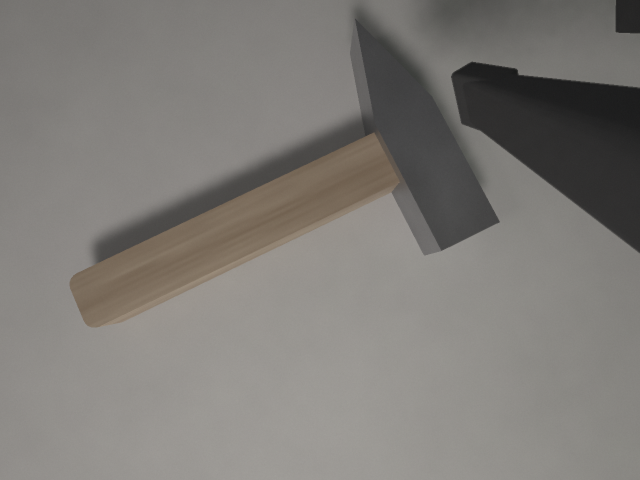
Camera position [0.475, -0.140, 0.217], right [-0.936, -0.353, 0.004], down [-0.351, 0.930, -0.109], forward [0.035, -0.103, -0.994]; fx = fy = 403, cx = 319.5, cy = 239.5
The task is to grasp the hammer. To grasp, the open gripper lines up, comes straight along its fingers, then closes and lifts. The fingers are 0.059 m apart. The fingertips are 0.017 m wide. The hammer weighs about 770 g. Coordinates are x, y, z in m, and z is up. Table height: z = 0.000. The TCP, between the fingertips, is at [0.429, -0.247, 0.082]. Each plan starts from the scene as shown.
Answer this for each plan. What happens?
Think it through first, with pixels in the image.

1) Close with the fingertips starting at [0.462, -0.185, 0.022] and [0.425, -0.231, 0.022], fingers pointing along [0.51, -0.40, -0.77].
Open fingertips: [377, 207] and [476, 147]
Their height above the table: 0.022 m
Way in: clear.
The fingers overlap it by 0.019 m from their tips.
Width at the pads: 0.033 m
Once gripped, the pads press on it head-on.
Weight: about 770 g
Center of mass: [400, 162]
The pads can hold that.
Answer: It's held firmly, and lifts cleanly.

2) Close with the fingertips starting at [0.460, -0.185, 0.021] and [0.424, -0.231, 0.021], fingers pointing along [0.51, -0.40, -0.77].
Open fingertips: [379, 208] and [479, 148]
Their height above the table: 0.021 m
Way in: clear.
The fingers overlap it by 0.019 m from their tips.
Width at the pads: 0.033 m
Once gripped, the pads press on it head-on.
Weight: about 770 g
Center of mass: [400, 162]
The pads can hold that.
Answer: It's held firmly, and lifts cleanly.
